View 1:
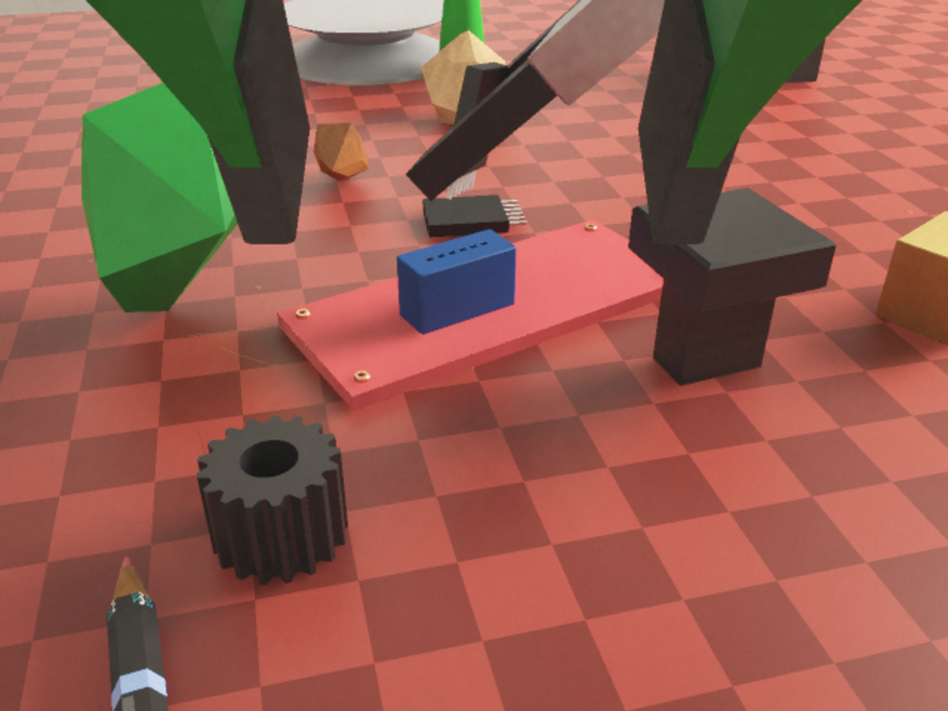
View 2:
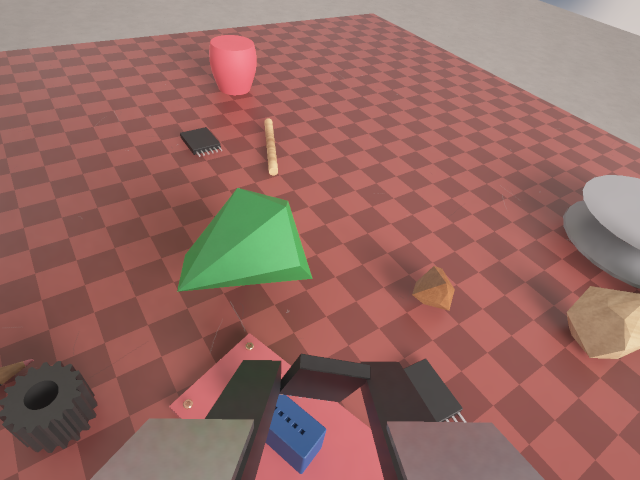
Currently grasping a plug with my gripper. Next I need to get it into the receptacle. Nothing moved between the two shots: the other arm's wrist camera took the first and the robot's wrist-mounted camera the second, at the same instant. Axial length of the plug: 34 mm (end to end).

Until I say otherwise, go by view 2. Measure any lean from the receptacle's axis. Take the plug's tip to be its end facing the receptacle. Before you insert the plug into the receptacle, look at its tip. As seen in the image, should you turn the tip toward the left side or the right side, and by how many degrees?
The right side, 12.9 degrees

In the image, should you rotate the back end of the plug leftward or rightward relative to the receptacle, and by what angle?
Leftward, 12.9°

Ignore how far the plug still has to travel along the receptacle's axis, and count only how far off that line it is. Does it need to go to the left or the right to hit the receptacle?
left

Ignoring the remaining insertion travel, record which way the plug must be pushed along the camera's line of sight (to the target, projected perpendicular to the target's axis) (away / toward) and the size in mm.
Toward, 2 mm

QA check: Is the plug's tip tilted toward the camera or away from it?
The tip is tilted 8.3° away from the camera.

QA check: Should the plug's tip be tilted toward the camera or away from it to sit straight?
The tip should be tilted 8.3° toward the camera.

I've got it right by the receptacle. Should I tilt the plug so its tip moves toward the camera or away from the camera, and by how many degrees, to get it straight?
Tip toward the camera, 8.3°

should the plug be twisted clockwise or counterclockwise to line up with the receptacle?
clockwise
